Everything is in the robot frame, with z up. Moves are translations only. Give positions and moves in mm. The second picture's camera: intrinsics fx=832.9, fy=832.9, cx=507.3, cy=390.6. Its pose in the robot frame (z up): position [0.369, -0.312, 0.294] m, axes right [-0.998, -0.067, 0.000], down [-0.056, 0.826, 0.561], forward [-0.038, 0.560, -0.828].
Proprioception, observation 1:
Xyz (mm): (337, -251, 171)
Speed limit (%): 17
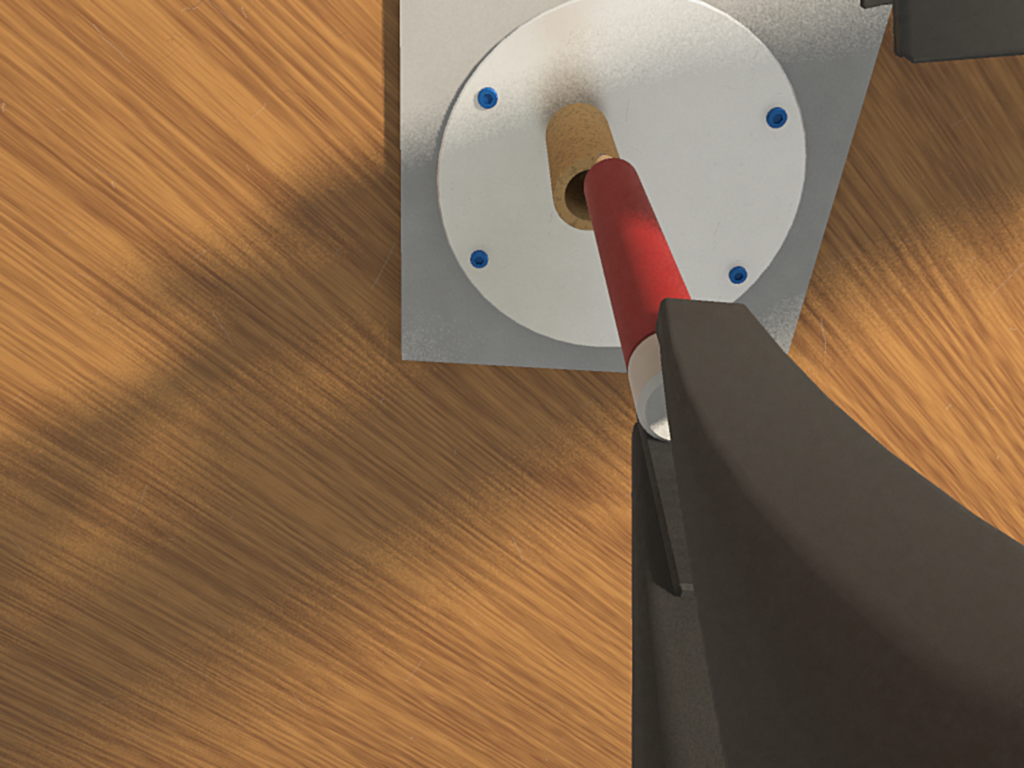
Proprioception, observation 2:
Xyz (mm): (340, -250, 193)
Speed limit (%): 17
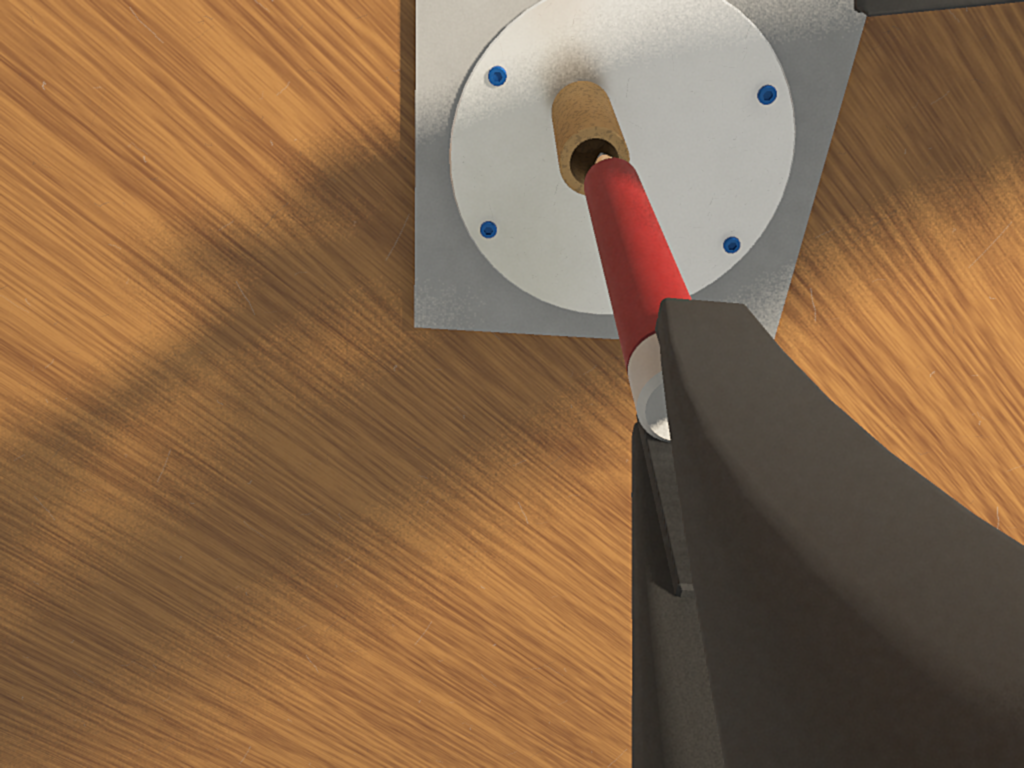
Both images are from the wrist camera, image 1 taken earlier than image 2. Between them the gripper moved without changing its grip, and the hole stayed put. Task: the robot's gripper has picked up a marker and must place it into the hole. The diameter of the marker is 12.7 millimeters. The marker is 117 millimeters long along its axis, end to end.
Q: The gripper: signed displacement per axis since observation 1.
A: (3, 1, 22)

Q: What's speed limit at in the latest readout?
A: 17%
